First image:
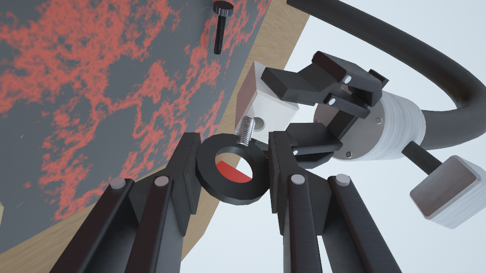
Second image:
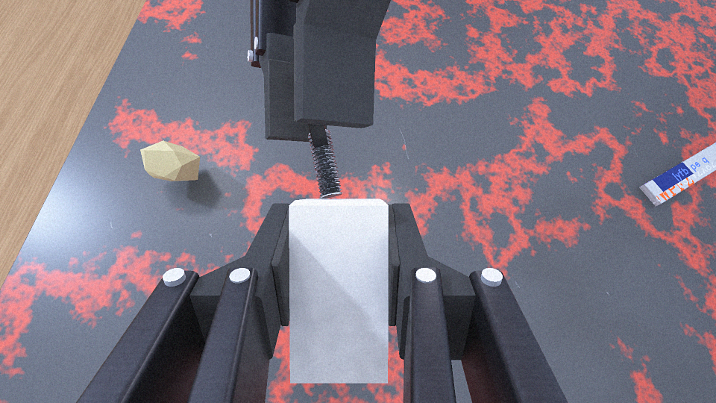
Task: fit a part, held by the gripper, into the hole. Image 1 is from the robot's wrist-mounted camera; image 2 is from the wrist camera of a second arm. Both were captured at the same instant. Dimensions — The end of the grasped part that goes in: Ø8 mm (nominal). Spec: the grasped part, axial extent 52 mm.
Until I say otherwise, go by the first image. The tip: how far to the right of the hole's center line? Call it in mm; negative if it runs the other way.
-4.5
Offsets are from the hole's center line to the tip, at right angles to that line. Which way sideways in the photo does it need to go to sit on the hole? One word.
right
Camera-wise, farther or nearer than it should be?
Nearer
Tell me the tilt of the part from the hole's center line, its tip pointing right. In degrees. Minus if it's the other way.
11
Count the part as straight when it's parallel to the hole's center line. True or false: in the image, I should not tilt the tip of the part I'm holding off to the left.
False
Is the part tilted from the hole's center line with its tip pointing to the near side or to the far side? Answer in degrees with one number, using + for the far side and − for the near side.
-7
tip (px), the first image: [248, 121]
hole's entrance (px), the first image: [256, 124]
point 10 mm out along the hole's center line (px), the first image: [257, 133]
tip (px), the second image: [331, 196]
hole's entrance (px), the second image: [329, 199]
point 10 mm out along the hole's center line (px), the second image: [329, 168]
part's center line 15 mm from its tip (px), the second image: [323, 153]
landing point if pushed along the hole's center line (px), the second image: [331, 199]
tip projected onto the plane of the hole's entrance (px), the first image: [248, 120]
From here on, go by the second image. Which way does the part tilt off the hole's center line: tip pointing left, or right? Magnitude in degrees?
11° right
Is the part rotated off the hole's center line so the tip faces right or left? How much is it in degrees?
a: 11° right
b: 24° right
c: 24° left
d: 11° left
a
